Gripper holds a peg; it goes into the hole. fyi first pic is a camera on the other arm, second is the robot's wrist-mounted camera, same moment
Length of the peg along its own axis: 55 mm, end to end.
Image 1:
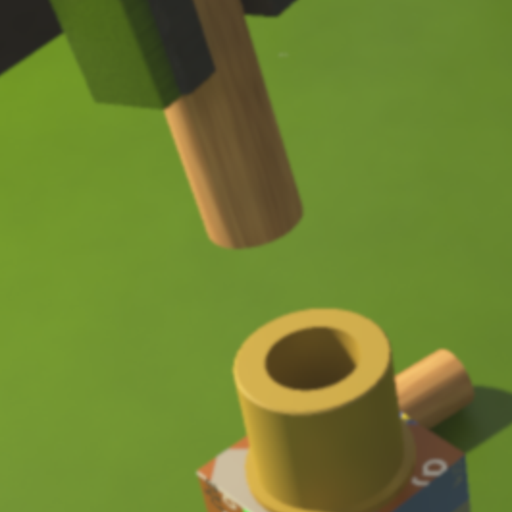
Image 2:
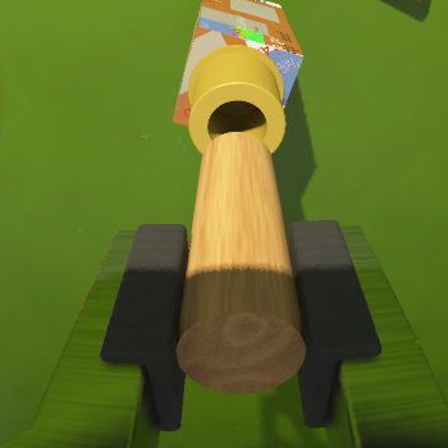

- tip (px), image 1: (256, 220)
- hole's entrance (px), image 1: (313, 358)
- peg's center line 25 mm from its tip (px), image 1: (212, 88)
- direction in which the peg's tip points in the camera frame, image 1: [0.14, 0.78, 0.60]
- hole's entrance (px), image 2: (237, 127)
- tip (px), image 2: (236, 165)
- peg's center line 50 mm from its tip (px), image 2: (240, 328)
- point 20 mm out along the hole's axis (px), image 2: (238, 166)
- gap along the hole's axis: 29.0 mm
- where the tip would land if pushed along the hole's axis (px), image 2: (235, 108)
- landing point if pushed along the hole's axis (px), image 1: (281, 351)

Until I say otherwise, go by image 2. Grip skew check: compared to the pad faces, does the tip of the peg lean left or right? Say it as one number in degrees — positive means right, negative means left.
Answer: 0

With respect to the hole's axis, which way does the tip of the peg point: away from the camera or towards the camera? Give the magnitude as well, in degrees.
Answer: away, 8°

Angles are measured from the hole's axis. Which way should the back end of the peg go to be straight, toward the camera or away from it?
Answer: Away from the camera, by 8°.

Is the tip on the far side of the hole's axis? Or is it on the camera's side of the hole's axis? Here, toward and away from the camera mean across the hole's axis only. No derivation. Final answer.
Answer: camera's side

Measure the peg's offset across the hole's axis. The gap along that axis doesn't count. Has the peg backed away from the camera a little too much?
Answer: No

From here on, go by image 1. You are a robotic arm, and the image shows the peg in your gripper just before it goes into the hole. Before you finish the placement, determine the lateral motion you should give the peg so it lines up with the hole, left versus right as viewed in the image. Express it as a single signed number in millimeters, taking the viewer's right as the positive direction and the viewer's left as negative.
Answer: +5.2 mm

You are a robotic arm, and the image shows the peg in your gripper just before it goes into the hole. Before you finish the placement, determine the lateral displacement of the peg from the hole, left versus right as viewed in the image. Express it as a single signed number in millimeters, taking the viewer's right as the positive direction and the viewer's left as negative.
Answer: -5.2 mm
